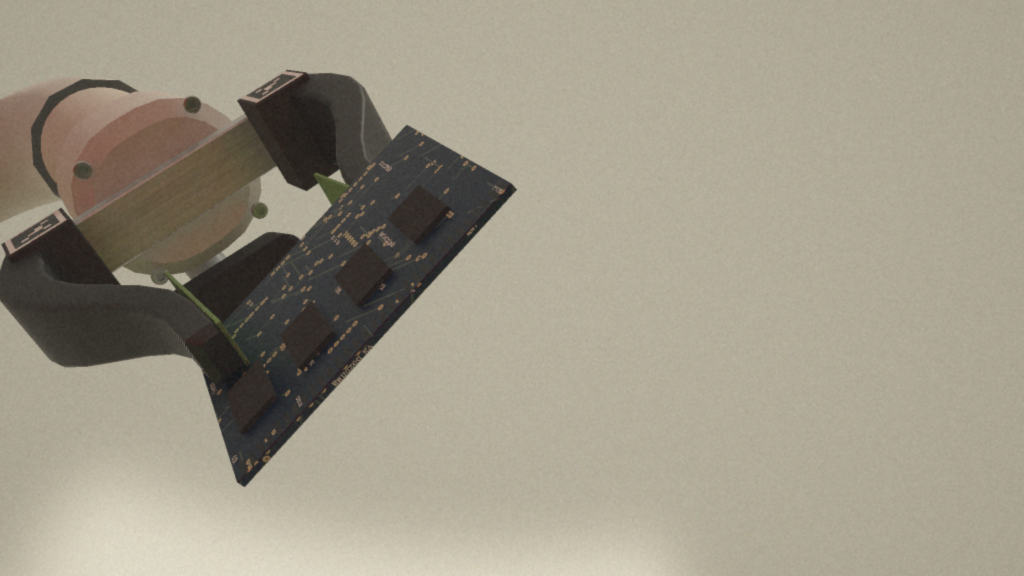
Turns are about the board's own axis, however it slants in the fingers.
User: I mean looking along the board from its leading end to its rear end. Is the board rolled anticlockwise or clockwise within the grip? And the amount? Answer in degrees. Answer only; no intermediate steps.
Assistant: anticlockwise, 17°

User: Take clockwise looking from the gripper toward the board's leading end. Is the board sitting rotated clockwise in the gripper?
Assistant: yes
